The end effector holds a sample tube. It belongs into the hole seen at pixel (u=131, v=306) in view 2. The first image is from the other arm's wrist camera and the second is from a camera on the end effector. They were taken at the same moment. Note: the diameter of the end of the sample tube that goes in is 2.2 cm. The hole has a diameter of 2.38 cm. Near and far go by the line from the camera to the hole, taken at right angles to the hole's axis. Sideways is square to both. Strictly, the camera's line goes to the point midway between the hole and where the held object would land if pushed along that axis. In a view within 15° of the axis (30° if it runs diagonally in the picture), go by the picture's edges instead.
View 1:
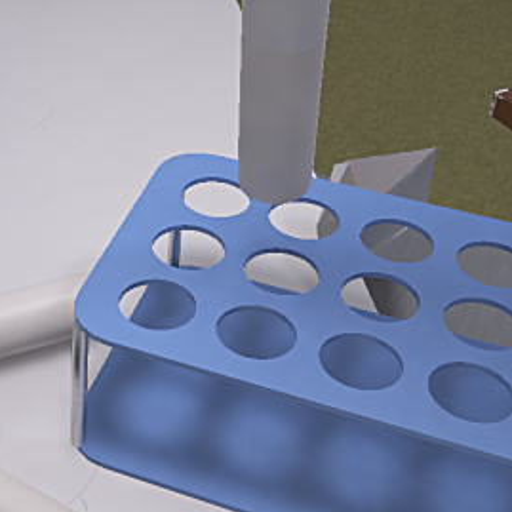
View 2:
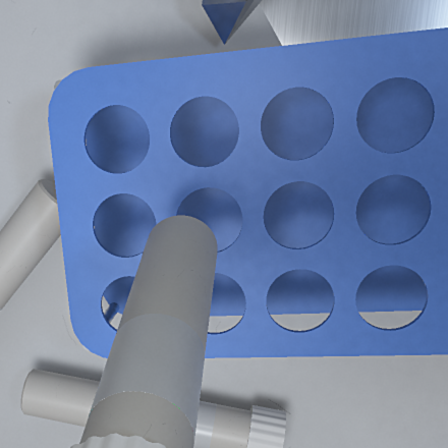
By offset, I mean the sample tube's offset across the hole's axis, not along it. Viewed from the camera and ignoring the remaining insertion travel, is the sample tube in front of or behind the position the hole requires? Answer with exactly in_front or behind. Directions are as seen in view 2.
in_front

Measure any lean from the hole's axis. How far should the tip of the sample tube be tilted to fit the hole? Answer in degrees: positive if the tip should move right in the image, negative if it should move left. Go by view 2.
+7°

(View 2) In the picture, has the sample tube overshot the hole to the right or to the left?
It has overshot to the right.

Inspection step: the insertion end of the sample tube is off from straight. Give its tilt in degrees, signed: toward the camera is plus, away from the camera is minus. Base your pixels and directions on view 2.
12°

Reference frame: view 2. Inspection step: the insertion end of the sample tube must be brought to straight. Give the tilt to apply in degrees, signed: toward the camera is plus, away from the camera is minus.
-12°

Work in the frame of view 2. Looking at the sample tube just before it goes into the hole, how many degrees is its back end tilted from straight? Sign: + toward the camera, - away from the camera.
-12°
